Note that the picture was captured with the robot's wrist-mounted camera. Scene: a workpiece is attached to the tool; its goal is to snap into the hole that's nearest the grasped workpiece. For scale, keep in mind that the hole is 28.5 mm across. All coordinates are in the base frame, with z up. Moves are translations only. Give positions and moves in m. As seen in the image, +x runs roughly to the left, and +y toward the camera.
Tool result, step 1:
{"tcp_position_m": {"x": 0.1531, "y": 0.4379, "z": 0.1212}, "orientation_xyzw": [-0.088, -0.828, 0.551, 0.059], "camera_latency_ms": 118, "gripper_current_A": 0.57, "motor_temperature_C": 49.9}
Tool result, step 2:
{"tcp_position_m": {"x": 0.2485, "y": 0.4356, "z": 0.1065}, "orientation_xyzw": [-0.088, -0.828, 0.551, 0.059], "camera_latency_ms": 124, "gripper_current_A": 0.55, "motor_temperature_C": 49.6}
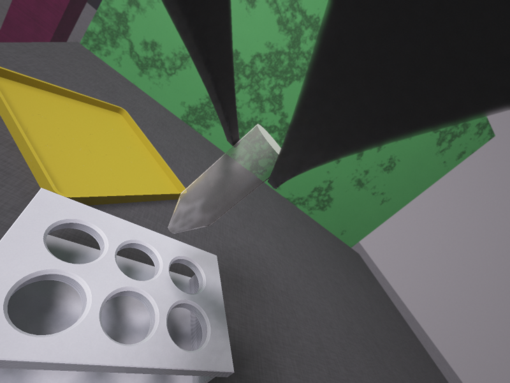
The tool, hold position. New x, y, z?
{"x": 0.2485, "y": 0.4356, "z": 0.1065}

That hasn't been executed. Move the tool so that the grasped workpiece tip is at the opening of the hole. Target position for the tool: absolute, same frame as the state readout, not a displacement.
{"x": 0.2508, "y": 0.4351, "z": 0.0729}

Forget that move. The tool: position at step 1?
{"x": 0.1531, "y": 0.4379, "z": 0.1212}
